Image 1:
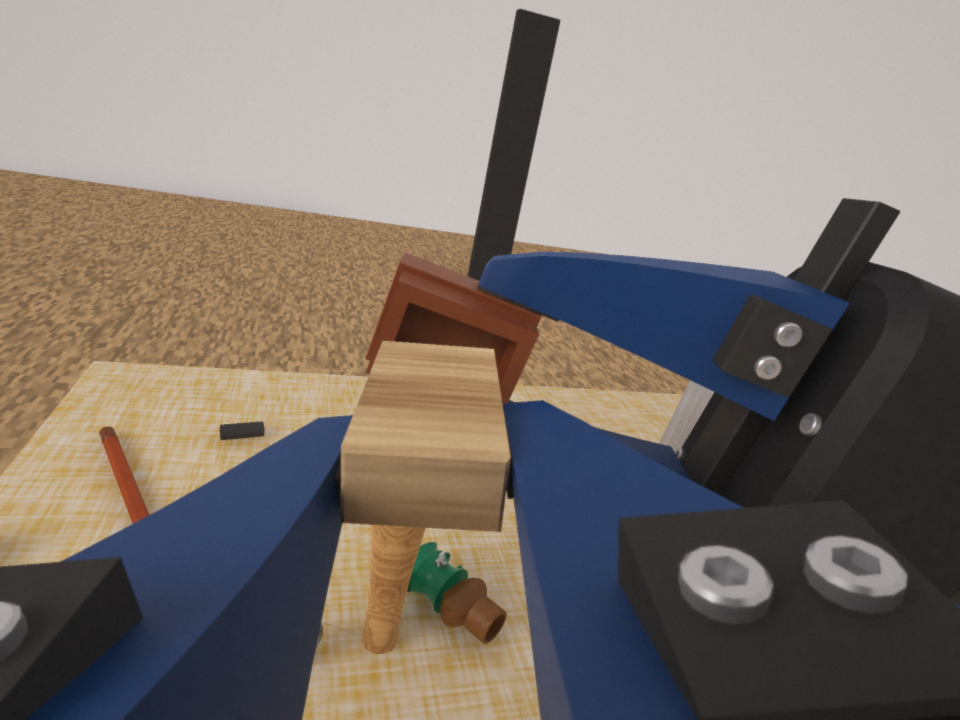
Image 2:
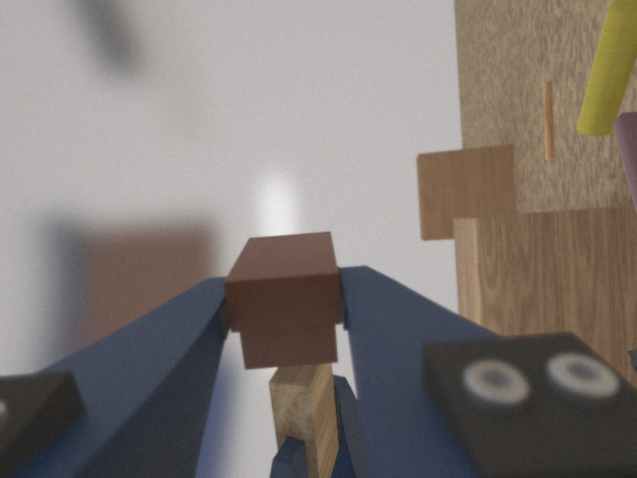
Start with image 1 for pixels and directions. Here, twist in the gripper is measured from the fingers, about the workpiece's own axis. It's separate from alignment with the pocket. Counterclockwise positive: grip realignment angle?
+9.4°

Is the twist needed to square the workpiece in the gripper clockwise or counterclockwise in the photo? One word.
counterclockwise

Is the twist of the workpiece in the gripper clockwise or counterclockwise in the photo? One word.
clockwise

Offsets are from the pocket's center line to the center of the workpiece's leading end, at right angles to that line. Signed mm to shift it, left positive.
-2.9 mm

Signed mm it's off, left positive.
2.9 mm

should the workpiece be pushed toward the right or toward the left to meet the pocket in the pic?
toward the right

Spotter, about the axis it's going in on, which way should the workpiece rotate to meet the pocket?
Clockwise

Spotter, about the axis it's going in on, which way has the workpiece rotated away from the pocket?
Counterclockwise
